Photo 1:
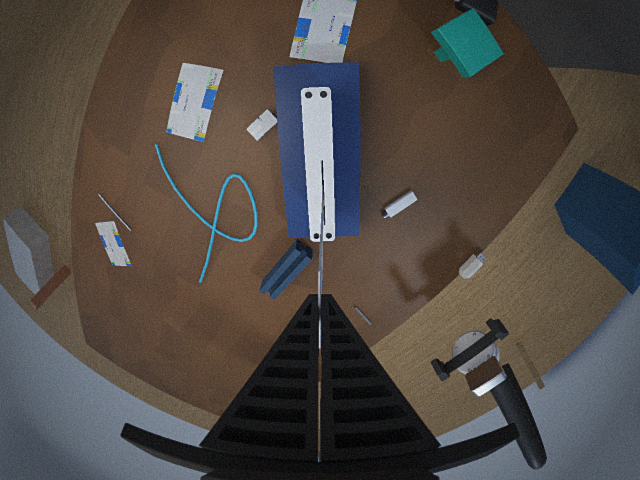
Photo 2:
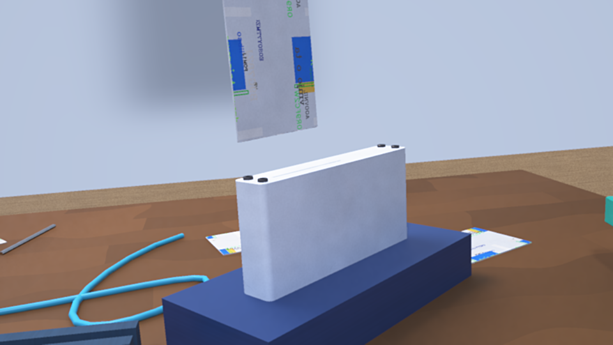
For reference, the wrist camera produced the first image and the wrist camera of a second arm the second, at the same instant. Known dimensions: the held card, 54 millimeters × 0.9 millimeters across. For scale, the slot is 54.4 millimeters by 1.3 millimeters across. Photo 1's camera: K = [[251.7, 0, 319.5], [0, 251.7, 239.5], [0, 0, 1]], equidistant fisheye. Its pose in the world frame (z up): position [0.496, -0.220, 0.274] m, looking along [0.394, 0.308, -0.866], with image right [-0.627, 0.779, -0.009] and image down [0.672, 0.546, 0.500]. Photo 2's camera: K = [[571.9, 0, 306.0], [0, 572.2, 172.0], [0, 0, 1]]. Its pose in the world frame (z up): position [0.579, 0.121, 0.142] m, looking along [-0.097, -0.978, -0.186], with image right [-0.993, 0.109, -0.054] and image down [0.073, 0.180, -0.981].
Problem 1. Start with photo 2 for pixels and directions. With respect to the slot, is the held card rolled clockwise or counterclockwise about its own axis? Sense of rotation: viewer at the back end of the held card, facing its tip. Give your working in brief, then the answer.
Across its tip, its midline runs from [240, 142] to [315, 127]
Matched to the slot, that would run from [241, 142] to [313, 127]
So it's rolled about 2° clockwise
=> clockwise

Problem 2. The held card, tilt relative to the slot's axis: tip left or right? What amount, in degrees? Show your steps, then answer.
Tip at [280, 134]
50 mm back along its center line: [270, 32]
If it were straight, that would be at [273, 32]
The difference has a component of 2.9 px left
At about 2.05 px/mm, that's 2.9 / 2.05 = 1.4 mm
Its back end leans asin(1.4 / 50) = 2° that way, so its tip points right
=> right, 2°

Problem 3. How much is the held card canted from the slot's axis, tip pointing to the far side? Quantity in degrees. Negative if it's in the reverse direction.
0

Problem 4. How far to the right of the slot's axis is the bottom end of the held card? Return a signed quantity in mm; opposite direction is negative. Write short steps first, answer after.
Tip at [280, 134], slot at [309, 168]
Gap along the axis ≈ 20.5 mm
Pushed straight in, it lands at [282, 174]
Its miss has a component of 27.2 px left
Scale that way ≈ 1.92 px/mm
Offset = 27.2 / 1.92 = 14.2 mm
=> -14.2

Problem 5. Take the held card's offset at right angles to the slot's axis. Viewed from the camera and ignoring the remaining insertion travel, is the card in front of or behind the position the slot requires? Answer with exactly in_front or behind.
in_front

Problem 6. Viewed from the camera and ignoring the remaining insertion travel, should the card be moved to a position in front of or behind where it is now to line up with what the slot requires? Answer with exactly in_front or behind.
behind
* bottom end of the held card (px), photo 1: [322, 227]
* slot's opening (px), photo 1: [323, 194]
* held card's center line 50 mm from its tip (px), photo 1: [321, 269]
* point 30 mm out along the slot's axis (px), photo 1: [323, 209]
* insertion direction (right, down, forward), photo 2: [0.05, 0.98, 0.19]
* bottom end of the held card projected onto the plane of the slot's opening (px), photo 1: [322, 216]
